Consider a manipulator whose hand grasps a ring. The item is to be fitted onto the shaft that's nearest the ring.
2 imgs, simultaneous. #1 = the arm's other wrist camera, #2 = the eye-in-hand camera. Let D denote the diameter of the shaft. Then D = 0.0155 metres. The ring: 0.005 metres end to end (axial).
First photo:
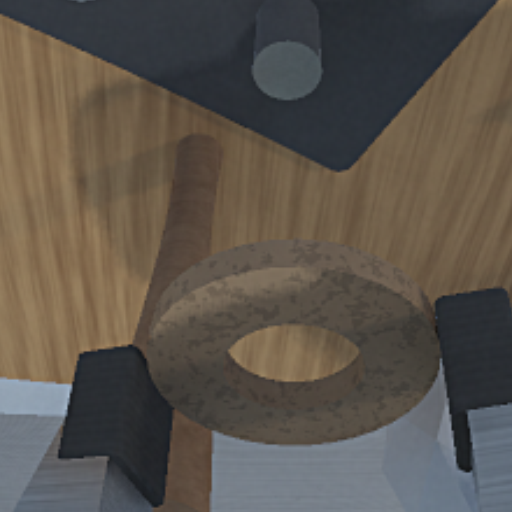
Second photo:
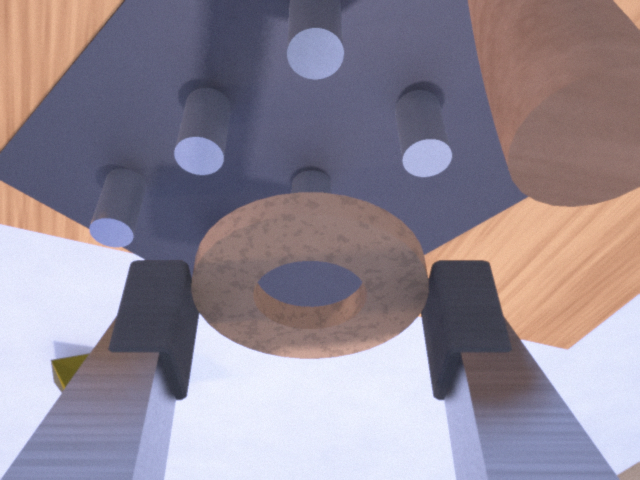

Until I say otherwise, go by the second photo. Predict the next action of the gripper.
It's lined up and straight, so slide it straight on.
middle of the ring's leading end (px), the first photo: [293, 341]
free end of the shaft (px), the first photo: [287, 71]
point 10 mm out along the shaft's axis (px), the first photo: [286, 94]
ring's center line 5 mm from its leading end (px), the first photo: [293, 368]
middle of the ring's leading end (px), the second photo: [310, 274]
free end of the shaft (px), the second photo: [315, 54]
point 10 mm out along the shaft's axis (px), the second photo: [315, 75]
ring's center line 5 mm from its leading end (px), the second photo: [310, 296]
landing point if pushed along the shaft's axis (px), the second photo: [310, 53]
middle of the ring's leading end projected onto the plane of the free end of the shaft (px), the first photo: [293, 70]
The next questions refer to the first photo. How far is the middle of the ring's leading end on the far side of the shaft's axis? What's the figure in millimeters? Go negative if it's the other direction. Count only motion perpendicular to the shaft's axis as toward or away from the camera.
0
